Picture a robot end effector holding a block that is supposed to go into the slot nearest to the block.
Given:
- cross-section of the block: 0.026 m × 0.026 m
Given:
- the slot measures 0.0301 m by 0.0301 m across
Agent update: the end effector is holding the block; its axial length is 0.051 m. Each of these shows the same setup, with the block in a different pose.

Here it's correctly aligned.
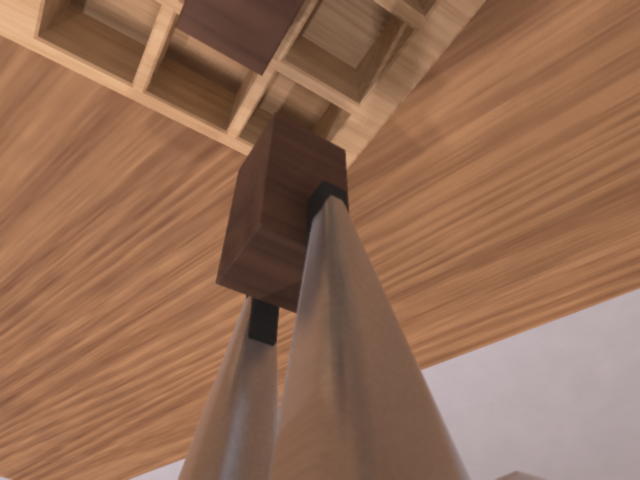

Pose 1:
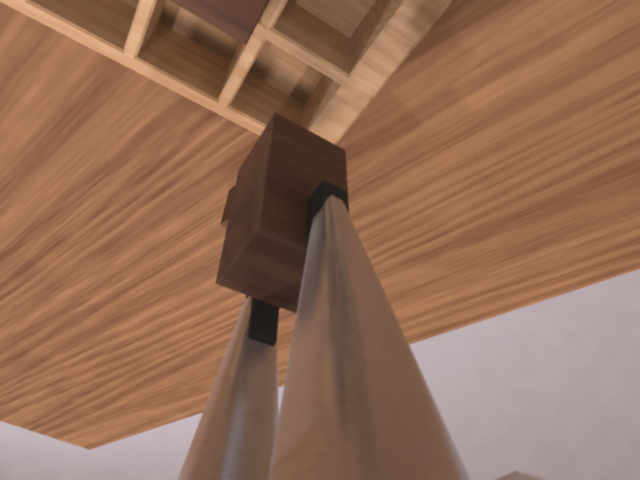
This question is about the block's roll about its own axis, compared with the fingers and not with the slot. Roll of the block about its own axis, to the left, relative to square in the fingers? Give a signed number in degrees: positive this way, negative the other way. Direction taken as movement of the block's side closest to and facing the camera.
0
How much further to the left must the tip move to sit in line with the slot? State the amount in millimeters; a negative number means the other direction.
5.8
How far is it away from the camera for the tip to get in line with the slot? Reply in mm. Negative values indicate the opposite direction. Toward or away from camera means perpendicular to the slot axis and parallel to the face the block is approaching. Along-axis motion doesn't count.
-4.9
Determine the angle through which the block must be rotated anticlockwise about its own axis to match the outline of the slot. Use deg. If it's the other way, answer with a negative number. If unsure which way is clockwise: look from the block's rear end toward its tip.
0
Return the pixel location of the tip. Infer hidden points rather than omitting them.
[291, 159]
